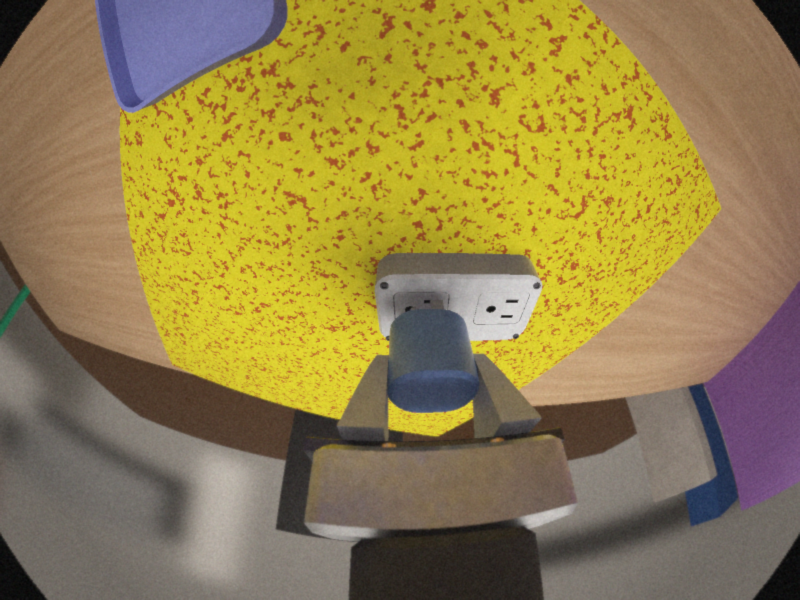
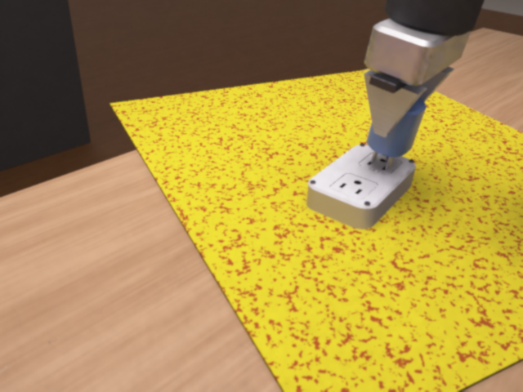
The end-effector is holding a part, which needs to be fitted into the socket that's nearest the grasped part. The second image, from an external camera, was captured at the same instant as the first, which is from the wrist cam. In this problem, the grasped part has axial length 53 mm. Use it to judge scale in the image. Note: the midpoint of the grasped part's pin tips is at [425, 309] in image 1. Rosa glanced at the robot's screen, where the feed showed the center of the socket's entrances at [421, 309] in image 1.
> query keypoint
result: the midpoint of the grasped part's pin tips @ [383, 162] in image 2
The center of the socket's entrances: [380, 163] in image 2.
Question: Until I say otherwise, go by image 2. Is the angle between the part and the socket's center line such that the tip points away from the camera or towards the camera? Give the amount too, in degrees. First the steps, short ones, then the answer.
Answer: If it were straight, the part would be seen about 63° from end-on
It's seen about 60° from end-on
Its back end leans 63 - 60 = 3° towards the camera, so its tip points away from the camera
Answer: Away, 3 degrees
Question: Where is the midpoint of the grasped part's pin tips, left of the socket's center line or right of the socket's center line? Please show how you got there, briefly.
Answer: Tip at [383, 162], socket at [380, 163]
Gap along the axis ≈ 2.8 mm
Pushed straight in, it lands at [382, 165]
Its miss has a component of 2.7 px right
Scale that way ≈ 1.3 px/mm
Offset = 2.7 / 1.3 = 2.1 mm
Answer: Right
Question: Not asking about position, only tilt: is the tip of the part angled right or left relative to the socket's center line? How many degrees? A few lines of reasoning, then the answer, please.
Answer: Tip at [383, 162]
30 mm back along its center line: [394, 128]
If it were straight, that would be at [390, 126]
The difference has a component of 4.0 px right
At about 1.38 px/mm, that's 4.0 / 1.38 = 2.9 mm
Its back end leans asin(2.9 / 30) = 6° that way, so its tip points left
Answer: Left, 6 degrees
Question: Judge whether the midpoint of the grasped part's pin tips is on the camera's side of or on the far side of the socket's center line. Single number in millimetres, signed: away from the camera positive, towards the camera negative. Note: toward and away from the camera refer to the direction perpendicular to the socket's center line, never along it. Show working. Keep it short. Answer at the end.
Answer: Image 2: tip at [383, 162], socket at [380, 163]
Image 1: tip at [425, 309], socket at [421, 309]
Let g be the gap along the axis, d the offset away from image 2's camera, and s the offset to the right in image 2
s ≈ 2.1 mm
In image 2 it looks 1.0 mm out along the axis: 0.89 g + 0.46 d = 1.0
In image 1 it looks 2.5 mm across the axis (right is positive): -0.96 d - 0.28 s = 2.5
Solving: g = 2.8 mm, d = -3.2 mm
Answer: -3.2
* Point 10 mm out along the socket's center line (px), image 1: [421, 324]
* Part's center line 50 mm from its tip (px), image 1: [433, 390]
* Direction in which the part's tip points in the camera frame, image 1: [0.00, -0.64, 0.77]
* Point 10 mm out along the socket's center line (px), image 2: [382, 151]
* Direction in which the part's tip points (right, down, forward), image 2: [-0.12, 0.79, 0.60]
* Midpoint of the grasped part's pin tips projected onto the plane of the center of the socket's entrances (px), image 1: [425, 305]
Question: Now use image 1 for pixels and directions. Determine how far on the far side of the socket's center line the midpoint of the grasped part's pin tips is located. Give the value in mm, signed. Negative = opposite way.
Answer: -2.9
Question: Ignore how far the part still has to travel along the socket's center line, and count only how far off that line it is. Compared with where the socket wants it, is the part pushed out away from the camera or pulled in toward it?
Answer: Pulled in
